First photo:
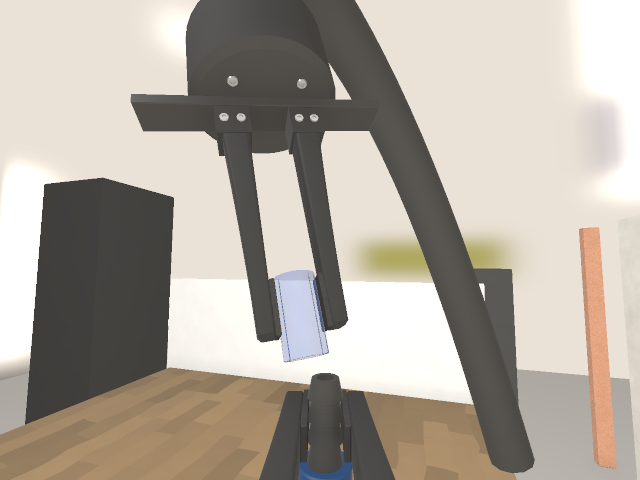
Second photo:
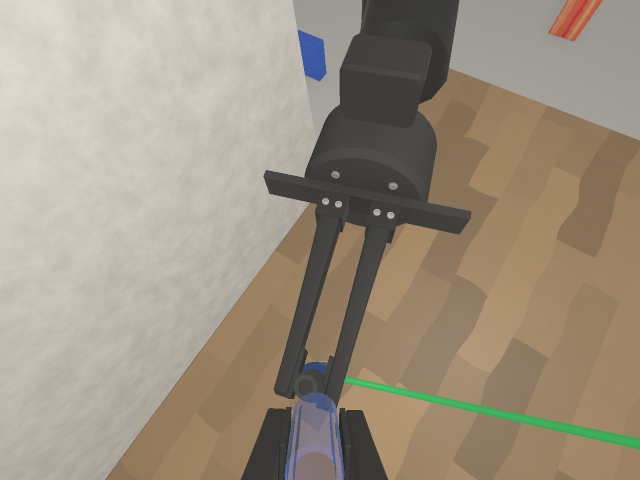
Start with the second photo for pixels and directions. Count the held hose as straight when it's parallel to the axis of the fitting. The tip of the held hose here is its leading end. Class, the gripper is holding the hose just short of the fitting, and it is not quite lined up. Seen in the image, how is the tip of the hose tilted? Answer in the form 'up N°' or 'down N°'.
up 20°
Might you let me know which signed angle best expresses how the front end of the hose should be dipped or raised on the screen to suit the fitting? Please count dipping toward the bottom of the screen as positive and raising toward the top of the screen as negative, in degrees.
+20°
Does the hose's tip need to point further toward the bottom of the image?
Yes
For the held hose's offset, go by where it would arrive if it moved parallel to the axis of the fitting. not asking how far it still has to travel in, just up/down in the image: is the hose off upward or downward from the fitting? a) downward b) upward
a
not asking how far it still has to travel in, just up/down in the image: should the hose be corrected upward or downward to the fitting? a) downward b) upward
b
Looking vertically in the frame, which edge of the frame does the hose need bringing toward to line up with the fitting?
The top edge
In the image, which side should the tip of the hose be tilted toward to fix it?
Right
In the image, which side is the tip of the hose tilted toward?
Left
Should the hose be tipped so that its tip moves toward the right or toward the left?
Its tip should move toward the right.
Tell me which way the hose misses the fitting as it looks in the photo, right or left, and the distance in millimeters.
Right, 4.8 millimeters
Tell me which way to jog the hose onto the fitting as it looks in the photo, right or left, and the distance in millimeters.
Left, 4.8 millimeters
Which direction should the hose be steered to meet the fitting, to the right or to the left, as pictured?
It should be steered to the left.
